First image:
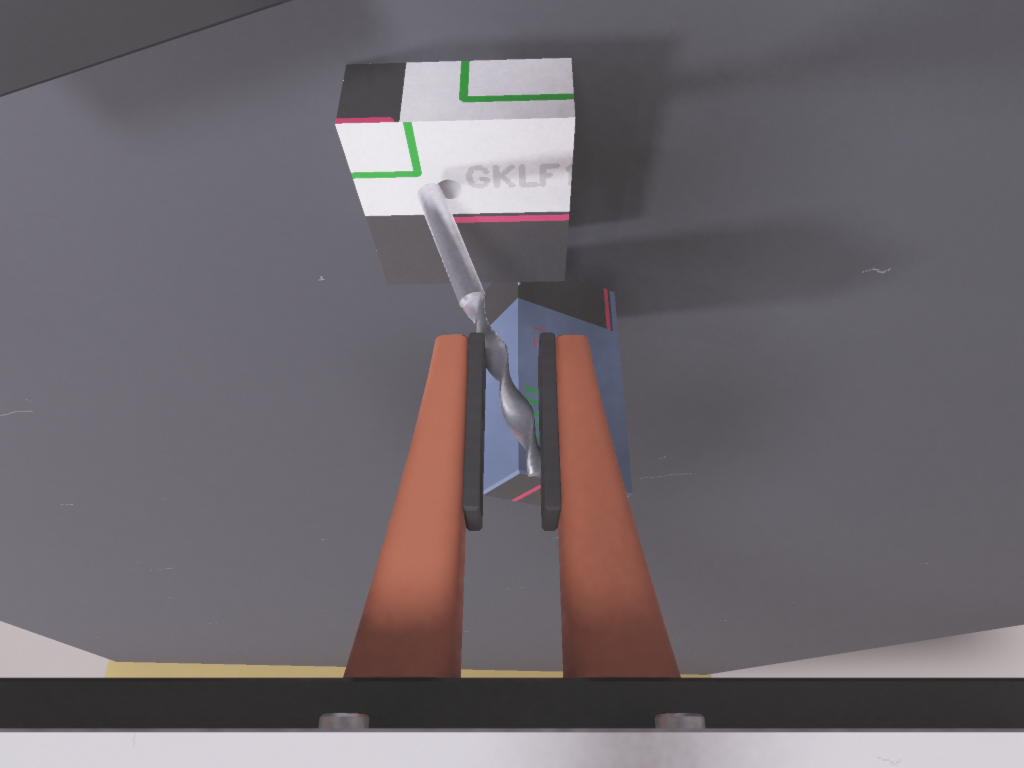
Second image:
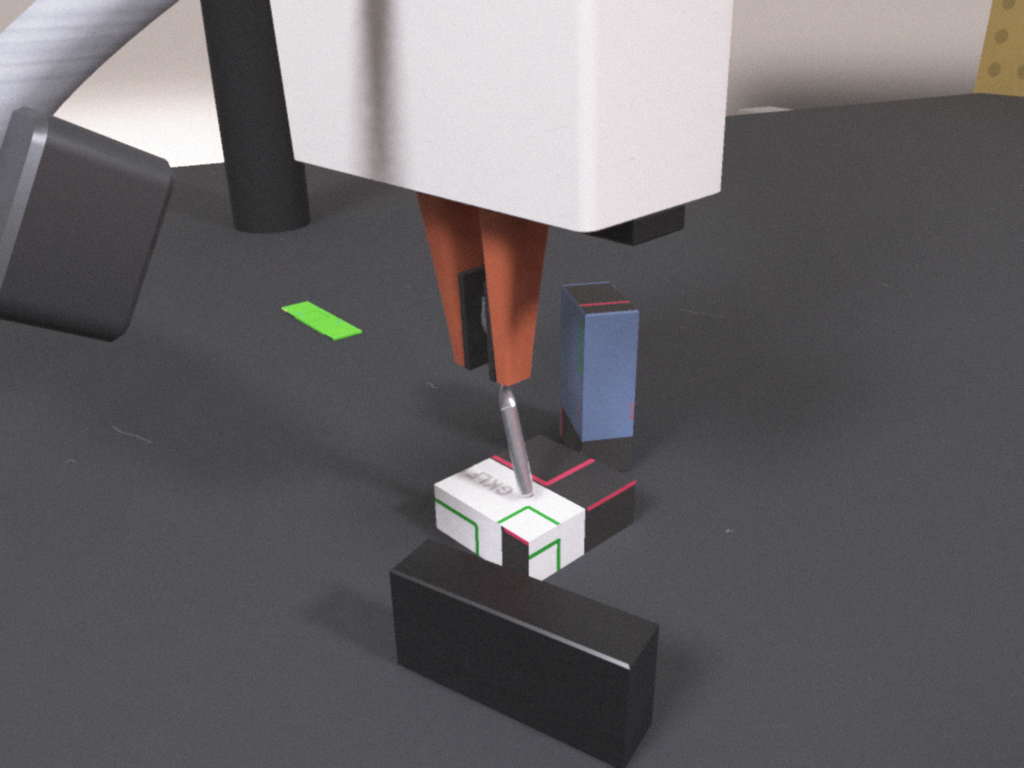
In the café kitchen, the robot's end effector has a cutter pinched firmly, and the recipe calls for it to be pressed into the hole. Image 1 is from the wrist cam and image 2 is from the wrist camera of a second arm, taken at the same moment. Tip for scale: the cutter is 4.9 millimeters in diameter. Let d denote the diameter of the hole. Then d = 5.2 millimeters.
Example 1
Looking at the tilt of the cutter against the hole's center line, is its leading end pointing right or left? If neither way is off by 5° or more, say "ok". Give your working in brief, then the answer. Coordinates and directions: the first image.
Leading end at (428, 190)
50 mm back along its center line: (519, 416)
If it were straight, that would be at (409, 427)
The difference has a component of 109.6 px right
At about 6.29 px/mm, that's 109.6 / 6.29 = 17.4 mm
Its rear end leans asin(17.4 / 50) = 20° that way, so its leading end points left
So: left

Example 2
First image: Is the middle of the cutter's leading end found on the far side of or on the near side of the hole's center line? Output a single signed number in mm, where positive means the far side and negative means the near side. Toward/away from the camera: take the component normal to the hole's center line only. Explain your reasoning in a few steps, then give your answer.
The first image: leading end at (428, 190), hole at (449, 189)
The second image: leading end at (526, 493), hole at (525, 494)
Let g be the gap along the axis, d the offset away from the first image's camera, and s the offset to the right in the first image
s ≈ -3.9 mm
In the first image it looks 0.6 mm out along the axis: 0.71 g + 0.7 d + 0.01 s = 0.6
In the second image it looks 0.5 mm across the axis (right is positive): 0.83 d - 0.55 s = 0.5
Solving: g = 2.9 mm, d = -2.0 mm
So: -2.0
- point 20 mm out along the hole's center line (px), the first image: (444, 270)
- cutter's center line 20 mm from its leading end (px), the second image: (513, 429)
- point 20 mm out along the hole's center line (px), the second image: (524, 436)
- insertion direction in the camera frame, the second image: [0.01, 0.91, 0.42]
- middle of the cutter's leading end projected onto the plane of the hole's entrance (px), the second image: (526, 502)
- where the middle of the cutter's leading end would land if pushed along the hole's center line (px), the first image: (429, 179)

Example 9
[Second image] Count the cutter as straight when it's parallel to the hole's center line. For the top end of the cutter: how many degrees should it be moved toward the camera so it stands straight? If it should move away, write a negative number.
+17°

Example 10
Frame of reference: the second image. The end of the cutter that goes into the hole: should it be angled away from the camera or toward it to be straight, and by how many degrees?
Away from the camera, 17°
